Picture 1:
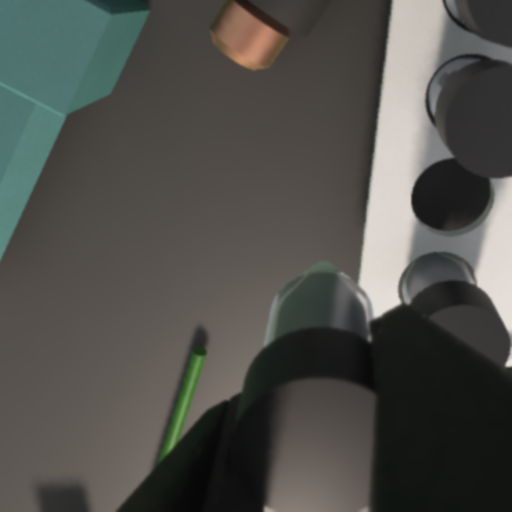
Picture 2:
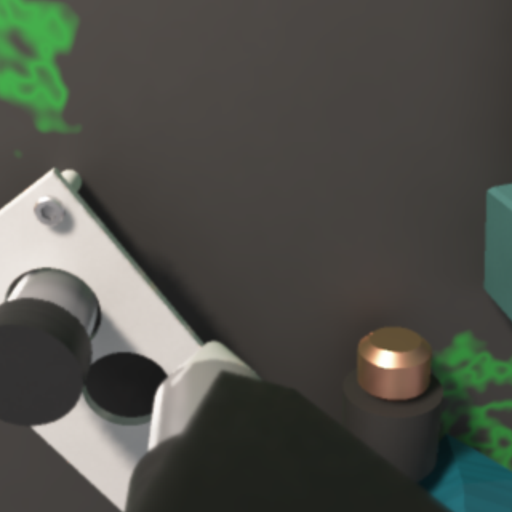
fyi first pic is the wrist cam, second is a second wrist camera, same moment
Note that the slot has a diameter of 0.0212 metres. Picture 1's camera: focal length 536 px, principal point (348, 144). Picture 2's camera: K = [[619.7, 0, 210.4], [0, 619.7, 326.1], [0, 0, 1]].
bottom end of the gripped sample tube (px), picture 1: (323, 271)
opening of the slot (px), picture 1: (452, 197)
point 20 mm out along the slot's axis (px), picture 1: (473, 232)
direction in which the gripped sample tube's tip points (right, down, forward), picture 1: [-0.03, -0.28, 0.96]
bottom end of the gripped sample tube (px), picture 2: (213, 352)
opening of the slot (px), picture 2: (127, 390)
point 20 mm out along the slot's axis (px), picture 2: (115, 446)
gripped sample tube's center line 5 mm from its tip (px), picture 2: (213, 368)
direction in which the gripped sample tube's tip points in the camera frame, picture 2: [0.00, -0.49, 0.87]
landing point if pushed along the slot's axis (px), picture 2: (213, 291)
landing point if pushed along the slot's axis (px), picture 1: (324, 221)
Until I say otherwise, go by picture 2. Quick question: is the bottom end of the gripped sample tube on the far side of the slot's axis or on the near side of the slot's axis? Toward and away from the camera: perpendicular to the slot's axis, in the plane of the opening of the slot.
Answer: near side
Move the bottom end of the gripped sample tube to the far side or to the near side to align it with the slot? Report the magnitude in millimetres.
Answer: far side, 28.4 mm
